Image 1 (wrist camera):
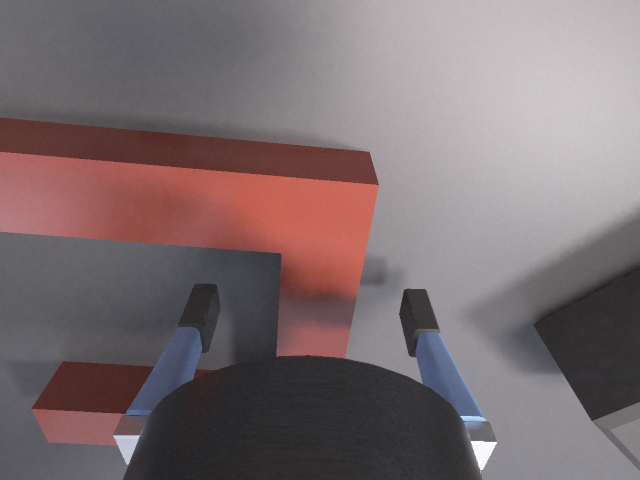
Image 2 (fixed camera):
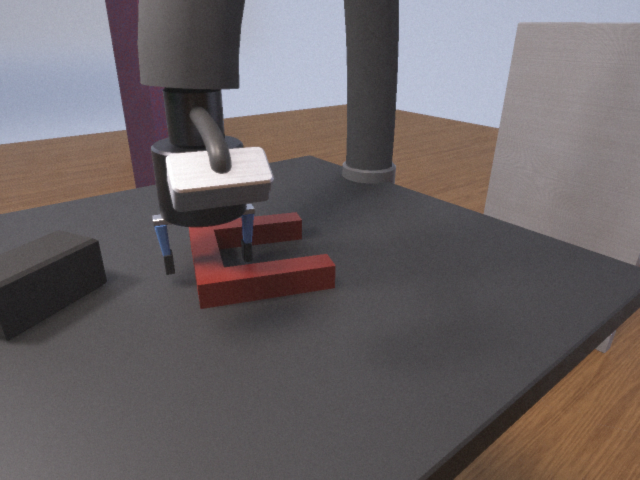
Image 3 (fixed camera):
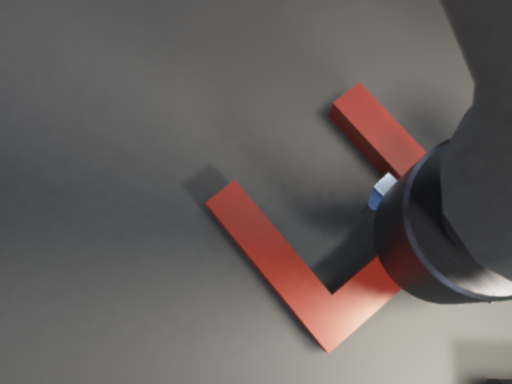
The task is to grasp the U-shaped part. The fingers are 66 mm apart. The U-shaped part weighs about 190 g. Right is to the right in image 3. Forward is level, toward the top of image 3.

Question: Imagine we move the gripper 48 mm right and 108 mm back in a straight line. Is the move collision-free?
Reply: No
